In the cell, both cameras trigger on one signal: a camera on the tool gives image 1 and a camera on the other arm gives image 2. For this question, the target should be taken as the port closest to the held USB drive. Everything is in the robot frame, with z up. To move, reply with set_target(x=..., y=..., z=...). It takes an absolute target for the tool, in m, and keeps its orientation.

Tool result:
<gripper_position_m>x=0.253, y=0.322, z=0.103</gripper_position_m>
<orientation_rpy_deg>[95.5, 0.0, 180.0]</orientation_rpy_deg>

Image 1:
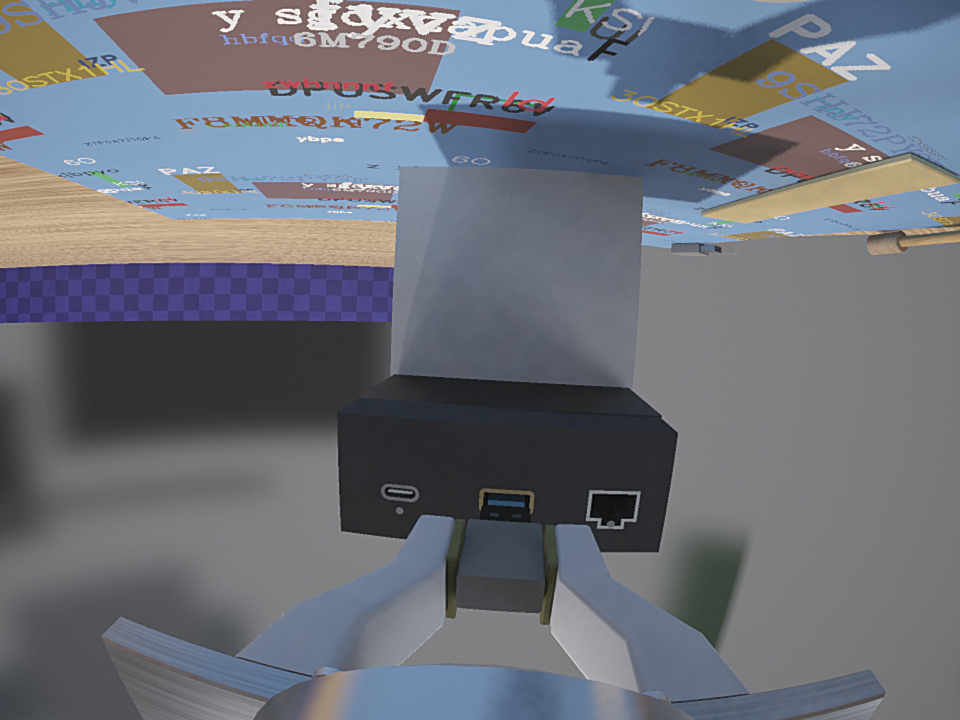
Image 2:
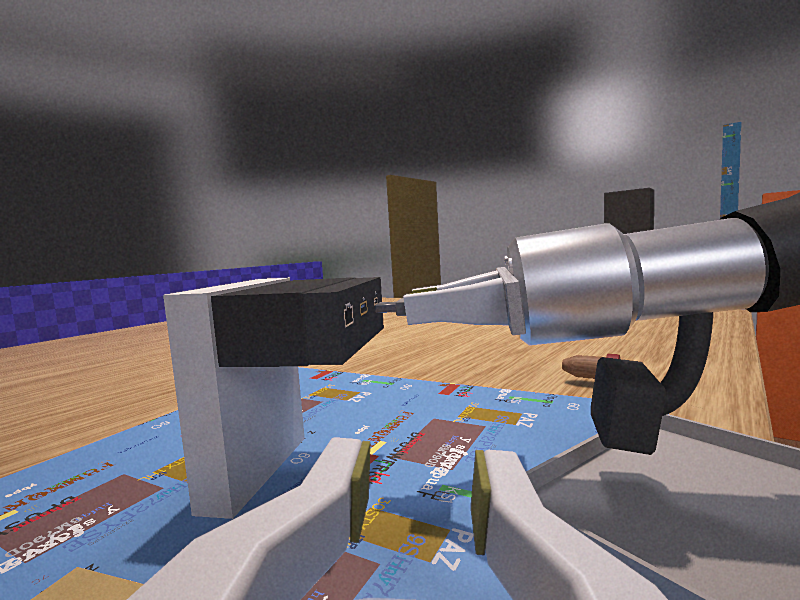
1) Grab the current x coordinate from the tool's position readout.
0.253
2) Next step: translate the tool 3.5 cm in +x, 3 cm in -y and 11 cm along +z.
set_target(x=0.288, y=0.292, z=0.213)
